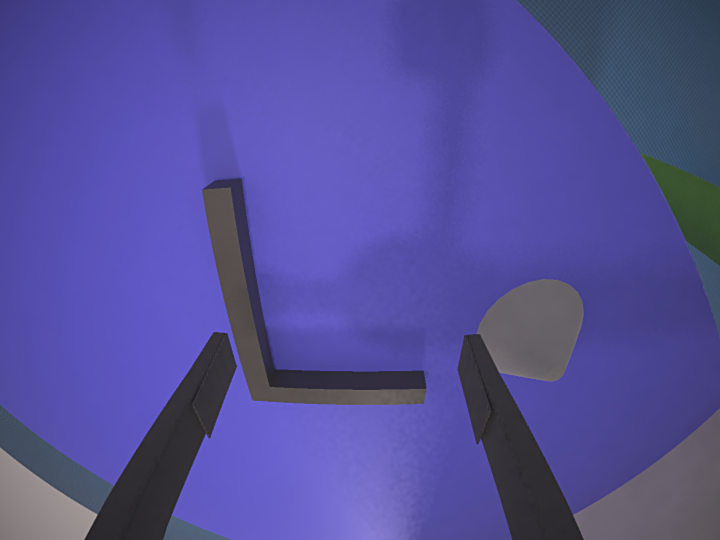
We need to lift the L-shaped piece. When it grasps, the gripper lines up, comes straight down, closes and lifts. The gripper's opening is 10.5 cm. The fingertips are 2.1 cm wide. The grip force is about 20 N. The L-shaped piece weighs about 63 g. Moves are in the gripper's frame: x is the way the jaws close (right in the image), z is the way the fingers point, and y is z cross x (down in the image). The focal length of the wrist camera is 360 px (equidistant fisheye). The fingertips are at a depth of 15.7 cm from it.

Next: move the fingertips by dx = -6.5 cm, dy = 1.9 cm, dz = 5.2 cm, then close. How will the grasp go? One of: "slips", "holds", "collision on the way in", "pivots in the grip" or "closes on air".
holds

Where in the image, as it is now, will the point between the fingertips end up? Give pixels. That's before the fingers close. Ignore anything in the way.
(245, 317)

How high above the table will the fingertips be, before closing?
0.6 cm
